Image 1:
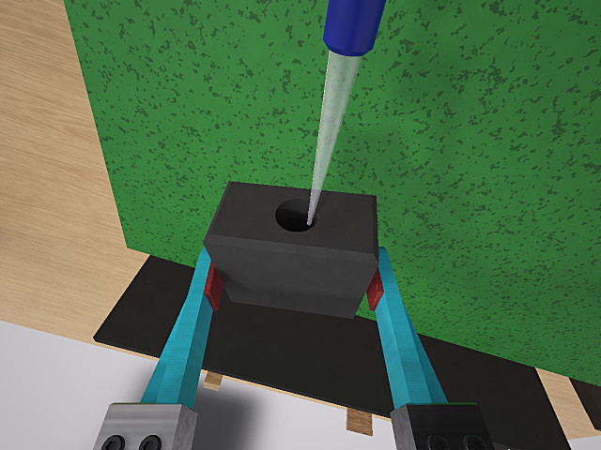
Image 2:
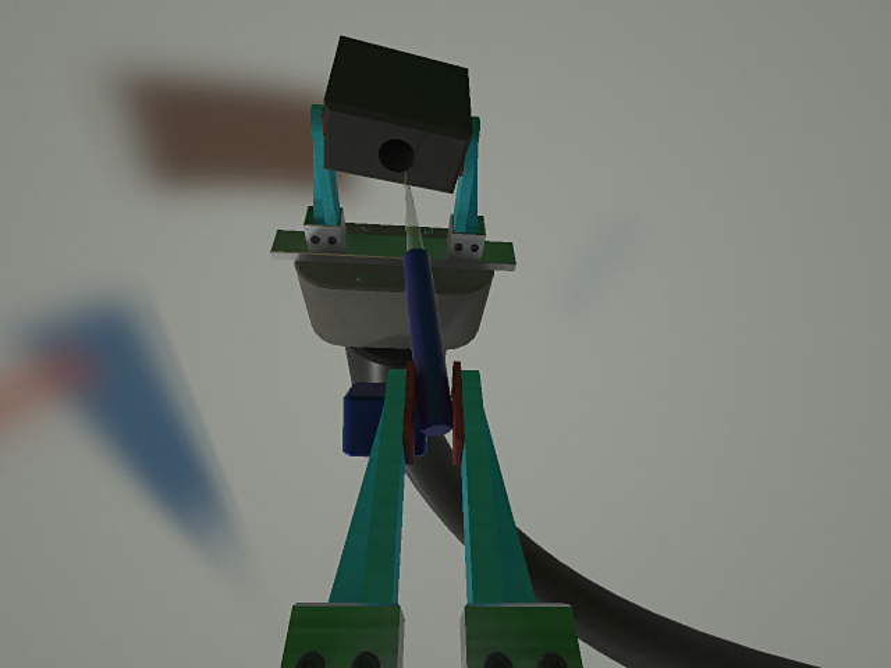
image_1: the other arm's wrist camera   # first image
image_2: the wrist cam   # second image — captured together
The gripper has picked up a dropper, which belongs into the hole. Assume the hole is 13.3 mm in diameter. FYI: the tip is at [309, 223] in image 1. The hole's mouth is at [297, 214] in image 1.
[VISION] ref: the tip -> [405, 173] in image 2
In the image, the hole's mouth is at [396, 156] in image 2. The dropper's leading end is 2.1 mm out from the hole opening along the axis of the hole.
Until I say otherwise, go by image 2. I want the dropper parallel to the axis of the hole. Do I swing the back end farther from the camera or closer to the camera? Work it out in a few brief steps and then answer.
Tip at [405, 173]
50 mm back along its center line: [418, 271]
If it were straight, that would be at [399, 279]
The difference has a component of 7.9 px closer to the camera
At about 2.15 px/mm, that's 7.9 / 2.15 = 3.7 mm
Its back end leans asin(3.7 / 50) = 4° that way, so its tip points farther from the camera
So: Farther

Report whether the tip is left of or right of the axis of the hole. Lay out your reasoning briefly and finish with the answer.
Tip at [405, 173], hole at [396, 156]
Gap along the axis ≈ 2.1 mm
Pushed straight in, it lands at [406, 169]
Its miss has a component of 10.2 px right
Scale that way ≈ 2.76 px/mm
Offset = 10.2 / 2.76 = 3.7 mm
So: Right

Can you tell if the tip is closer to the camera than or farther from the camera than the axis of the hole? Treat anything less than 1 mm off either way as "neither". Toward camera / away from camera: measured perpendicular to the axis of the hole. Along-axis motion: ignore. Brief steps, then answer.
Image 2: tip at [405, 173], hole at [396, 156]
Image 1: tip at [309, 223], hole at [297, 214]
Let g be the gap along the axis, d the offset away from image 2's camera, and s the offset to the right in image 2
s ≈ 3.7 mm
In image 2 it looks 5.2 mm out along the axis: 0.58 g + 0.82 d - 0.02 s = 5.2
In image 1 it looks -2.6 mm out along the axis: 0.65 g - 0.76 d - 0.04 s = -2.6
Solving: g = 2.1 mm, d = 5.0 mm
So: Farther
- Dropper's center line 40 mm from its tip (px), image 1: [341, 71]
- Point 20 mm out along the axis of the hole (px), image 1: [296, 161]
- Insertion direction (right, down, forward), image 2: [0.00, -0.86, 0.51]
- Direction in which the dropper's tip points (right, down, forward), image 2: [-0.11, -0.83, 0.55]
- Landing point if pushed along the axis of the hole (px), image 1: [308, 228]

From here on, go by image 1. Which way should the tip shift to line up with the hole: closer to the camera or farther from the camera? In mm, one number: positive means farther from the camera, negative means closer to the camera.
5.1

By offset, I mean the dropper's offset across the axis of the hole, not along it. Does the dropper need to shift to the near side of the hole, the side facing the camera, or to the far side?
far
